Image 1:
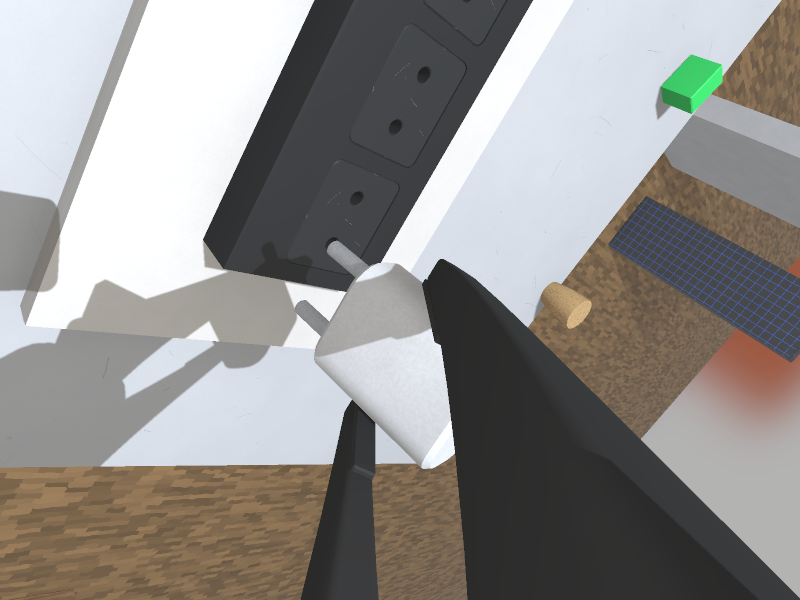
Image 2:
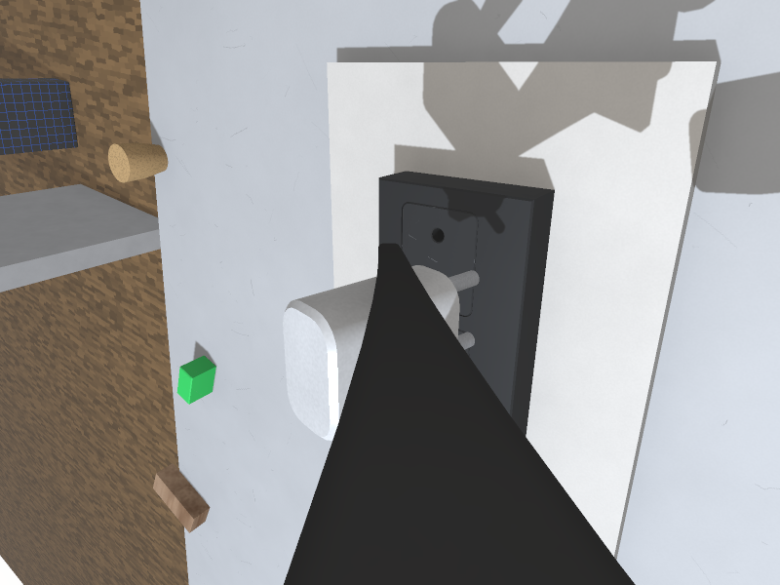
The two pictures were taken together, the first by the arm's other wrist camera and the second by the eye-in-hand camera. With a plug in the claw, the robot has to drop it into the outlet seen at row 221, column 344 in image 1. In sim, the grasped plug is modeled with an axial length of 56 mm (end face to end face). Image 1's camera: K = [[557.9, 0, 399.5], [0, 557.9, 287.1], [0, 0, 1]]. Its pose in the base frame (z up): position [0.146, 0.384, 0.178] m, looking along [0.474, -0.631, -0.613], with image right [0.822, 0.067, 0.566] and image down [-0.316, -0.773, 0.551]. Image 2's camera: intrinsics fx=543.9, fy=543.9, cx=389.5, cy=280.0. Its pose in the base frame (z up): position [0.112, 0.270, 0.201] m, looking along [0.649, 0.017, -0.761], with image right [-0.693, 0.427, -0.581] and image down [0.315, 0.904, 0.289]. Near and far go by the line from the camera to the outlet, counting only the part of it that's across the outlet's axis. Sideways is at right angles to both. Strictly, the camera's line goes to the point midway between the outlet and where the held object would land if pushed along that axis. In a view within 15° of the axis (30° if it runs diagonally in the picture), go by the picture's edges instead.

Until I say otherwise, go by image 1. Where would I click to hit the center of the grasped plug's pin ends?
[315, 276]
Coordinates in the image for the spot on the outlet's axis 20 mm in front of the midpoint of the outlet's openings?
[374, 250]
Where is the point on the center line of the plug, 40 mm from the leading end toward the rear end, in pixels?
[423, 372]
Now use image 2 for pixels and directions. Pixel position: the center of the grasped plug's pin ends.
[472, 308]
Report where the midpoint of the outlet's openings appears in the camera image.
[436, 259]
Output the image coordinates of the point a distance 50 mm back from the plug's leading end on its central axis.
[326, 364]
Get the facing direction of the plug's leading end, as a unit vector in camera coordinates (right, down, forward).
[0.76, -0.22, 0.61]
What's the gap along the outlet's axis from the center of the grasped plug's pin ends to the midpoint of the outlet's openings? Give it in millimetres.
41.1 mm
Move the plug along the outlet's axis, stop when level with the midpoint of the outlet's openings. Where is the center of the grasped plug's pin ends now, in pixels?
[528, 269]
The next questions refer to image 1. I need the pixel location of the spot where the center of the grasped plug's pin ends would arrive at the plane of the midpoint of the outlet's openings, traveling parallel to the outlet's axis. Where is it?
[253, 205]
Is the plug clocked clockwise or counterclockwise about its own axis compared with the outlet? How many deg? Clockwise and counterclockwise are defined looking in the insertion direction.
0°
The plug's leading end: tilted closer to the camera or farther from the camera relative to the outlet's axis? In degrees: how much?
closer, 13°
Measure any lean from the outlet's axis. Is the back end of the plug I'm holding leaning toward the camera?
No.
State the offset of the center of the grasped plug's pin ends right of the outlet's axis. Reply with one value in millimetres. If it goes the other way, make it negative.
-18.0
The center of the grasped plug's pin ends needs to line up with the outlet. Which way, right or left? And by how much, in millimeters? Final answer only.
right, 18.0 mm
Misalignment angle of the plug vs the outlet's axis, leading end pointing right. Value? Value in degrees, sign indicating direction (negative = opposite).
-5
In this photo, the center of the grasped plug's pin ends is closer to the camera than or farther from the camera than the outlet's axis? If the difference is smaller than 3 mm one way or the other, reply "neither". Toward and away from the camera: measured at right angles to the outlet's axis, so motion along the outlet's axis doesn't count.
closer
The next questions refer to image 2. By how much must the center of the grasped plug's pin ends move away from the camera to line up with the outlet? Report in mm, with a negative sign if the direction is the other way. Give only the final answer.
30.8
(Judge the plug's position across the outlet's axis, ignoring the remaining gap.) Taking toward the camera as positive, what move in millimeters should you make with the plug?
-30.8 mm
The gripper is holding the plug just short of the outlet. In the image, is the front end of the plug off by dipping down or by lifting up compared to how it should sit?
down
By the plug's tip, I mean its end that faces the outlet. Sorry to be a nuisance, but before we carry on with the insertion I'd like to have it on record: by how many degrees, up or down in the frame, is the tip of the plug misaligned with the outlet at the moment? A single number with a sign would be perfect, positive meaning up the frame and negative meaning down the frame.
-9°
